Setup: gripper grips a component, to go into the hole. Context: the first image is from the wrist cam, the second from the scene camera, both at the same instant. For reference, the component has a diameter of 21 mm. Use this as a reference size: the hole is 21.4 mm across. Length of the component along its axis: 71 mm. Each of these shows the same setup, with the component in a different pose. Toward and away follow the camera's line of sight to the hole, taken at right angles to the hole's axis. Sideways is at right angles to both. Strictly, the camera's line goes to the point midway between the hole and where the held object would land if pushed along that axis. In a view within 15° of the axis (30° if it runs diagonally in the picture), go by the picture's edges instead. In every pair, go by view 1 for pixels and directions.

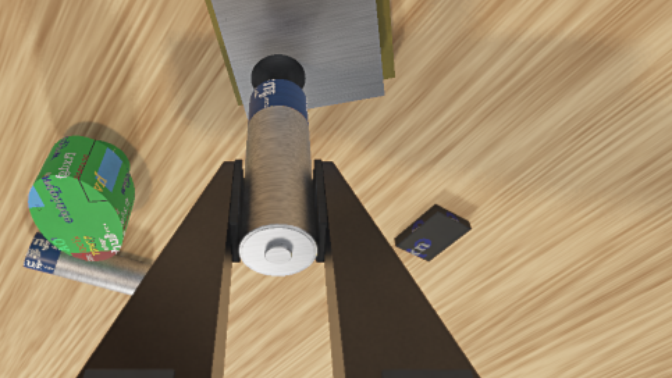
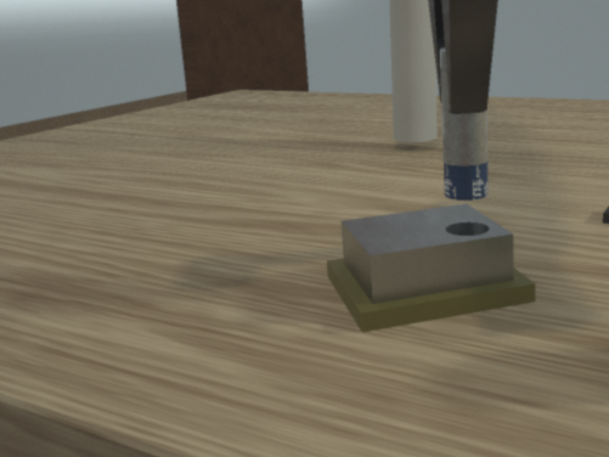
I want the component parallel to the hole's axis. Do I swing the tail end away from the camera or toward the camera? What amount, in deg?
0 degrees

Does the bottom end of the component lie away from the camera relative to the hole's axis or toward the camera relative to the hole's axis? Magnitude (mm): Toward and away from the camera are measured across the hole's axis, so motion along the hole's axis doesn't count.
0 mm
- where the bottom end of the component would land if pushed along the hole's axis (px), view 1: x=278, y=78
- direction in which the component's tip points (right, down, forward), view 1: [0.00, -0.65, 0.76]
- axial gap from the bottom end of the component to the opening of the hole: 17 mm

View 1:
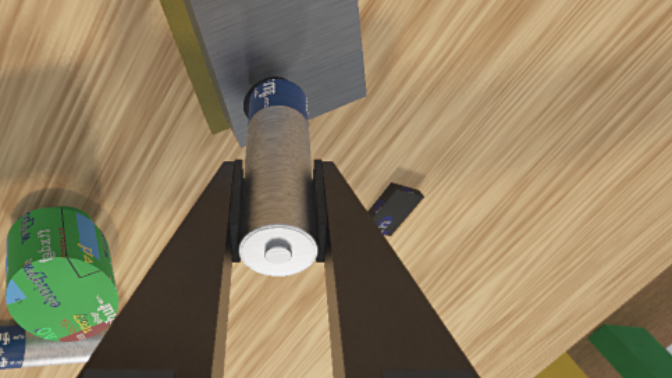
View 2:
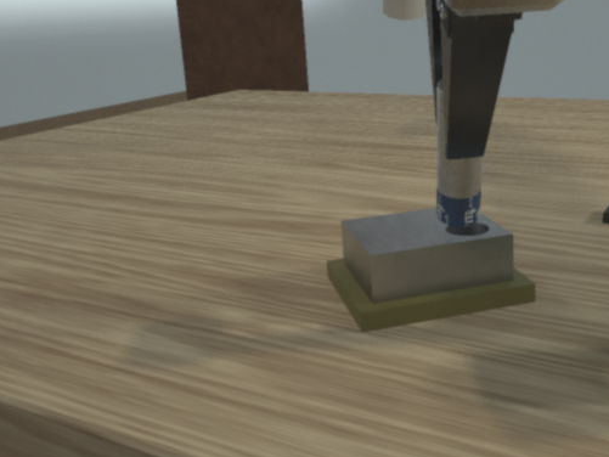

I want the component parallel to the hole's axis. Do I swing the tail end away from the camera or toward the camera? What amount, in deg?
11 degrees away

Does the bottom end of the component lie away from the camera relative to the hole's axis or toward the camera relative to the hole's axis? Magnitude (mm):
3 mm toward
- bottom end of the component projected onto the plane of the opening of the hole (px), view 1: x=270, y=92
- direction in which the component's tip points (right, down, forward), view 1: [0.00, -0.65, 0.76]
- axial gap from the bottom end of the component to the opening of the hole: 8 mm

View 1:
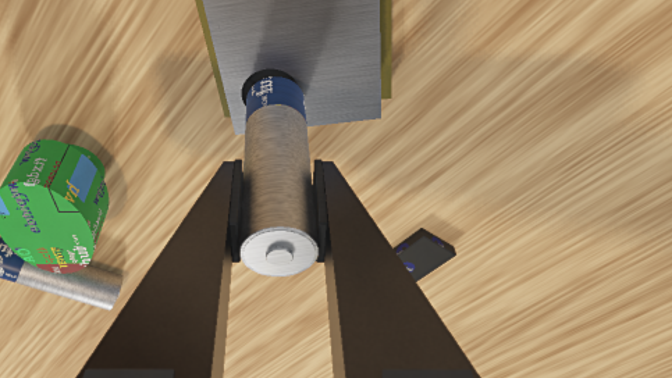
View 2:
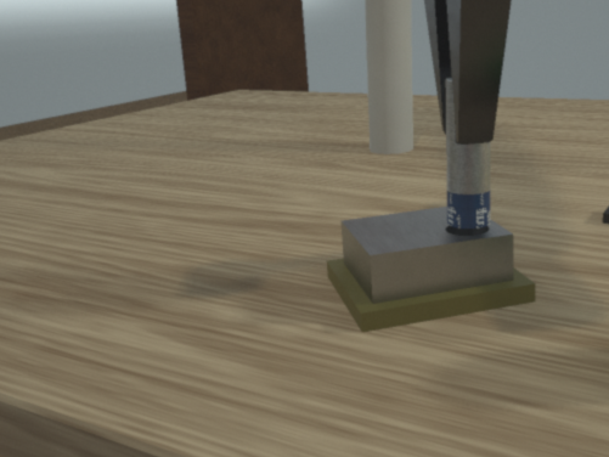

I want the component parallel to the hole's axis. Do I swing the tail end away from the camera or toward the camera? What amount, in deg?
1 degree toward

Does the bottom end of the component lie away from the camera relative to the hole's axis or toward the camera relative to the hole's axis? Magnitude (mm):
1 mm away
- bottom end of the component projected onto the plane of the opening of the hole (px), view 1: x=275, y=97
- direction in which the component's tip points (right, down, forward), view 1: [-0.02, -0.67, 0.74]
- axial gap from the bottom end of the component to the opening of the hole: 2 mm

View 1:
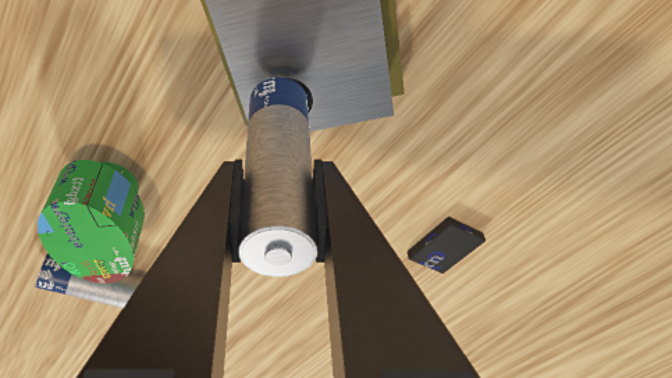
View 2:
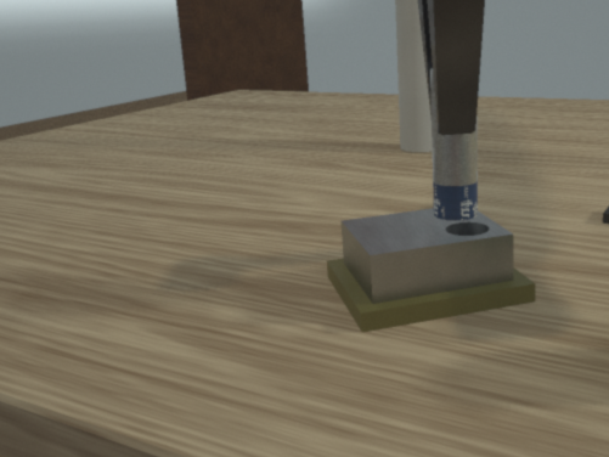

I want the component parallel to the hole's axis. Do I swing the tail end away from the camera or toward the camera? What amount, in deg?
1 degree toward

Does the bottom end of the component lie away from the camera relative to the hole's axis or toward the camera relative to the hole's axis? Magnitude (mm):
6 mm toward
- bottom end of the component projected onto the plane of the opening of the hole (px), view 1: x=278, y=89
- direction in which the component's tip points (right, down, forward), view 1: [0.00, -0.67, 0.74]
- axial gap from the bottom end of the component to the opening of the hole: 8 mm

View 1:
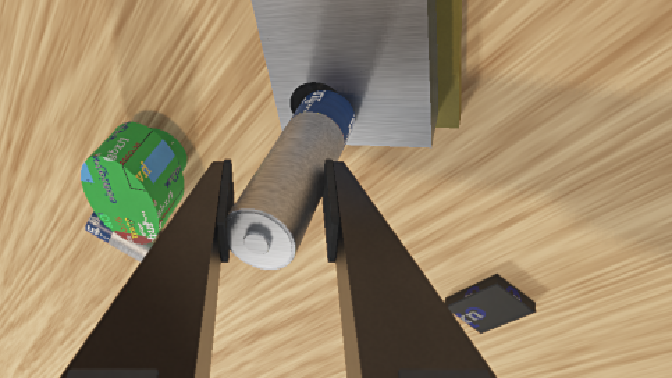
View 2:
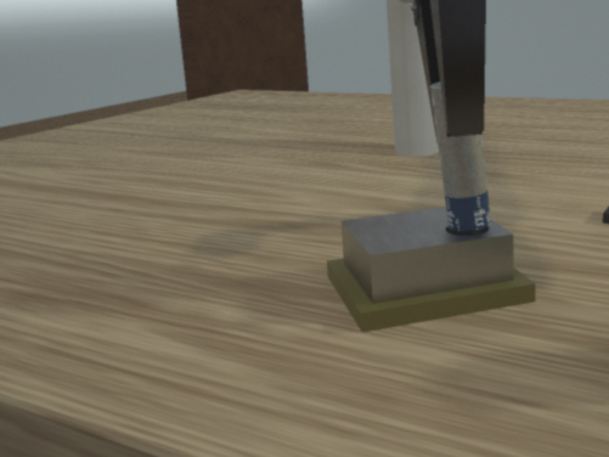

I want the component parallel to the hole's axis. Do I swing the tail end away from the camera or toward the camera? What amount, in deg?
5 degrees away

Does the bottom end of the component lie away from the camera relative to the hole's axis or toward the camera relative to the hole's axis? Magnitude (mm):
1 mm away
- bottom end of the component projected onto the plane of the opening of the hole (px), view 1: x=327, y=114
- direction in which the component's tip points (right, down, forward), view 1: [0.33, -0.55, 0.77]
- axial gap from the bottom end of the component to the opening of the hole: 1 mm
